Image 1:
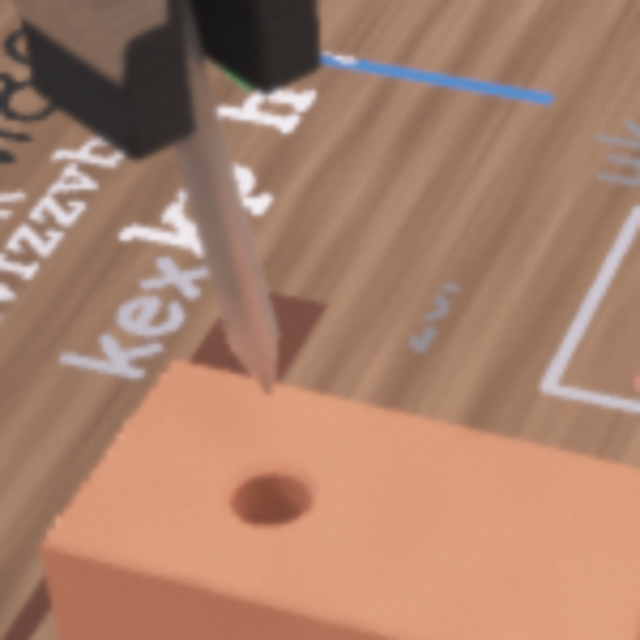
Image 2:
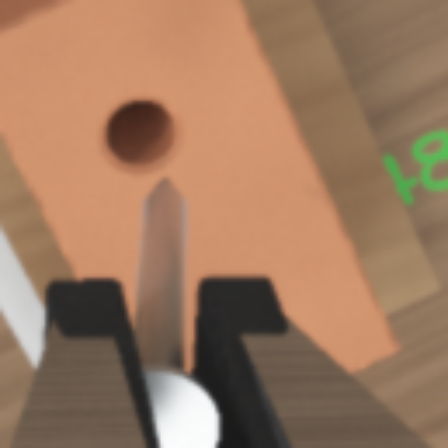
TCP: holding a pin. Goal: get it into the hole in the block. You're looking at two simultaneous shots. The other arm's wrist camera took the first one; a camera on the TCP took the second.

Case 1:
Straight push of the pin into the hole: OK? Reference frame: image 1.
No. Swing the pin's tail end 7° right and 5° away from the camera, pivoting on its tip. Then slide it straight in.
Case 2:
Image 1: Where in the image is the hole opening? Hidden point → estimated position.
[270, 493]
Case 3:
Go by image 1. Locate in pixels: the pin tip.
[269, 393]
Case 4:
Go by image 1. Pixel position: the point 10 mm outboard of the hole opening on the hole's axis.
[260, 399]
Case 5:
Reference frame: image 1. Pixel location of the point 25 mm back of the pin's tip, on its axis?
[199, 145]
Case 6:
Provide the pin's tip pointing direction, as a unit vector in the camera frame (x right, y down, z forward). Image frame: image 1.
[0.16, 0.54, 0.83]
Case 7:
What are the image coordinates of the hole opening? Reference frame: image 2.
[141, 135]
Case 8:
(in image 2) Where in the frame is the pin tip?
[166, 179]
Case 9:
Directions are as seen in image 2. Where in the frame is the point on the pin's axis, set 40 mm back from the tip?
[155, 413]
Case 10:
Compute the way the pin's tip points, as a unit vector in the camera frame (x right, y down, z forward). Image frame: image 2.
[0.02, -0.32, 0.95]
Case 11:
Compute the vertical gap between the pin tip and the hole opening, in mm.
10.1 mm
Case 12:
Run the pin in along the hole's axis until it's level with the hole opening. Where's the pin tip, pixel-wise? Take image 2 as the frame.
[151, 135]
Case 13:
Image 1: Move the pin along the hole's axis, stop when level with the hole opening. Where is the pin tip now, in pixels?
[279, 488]
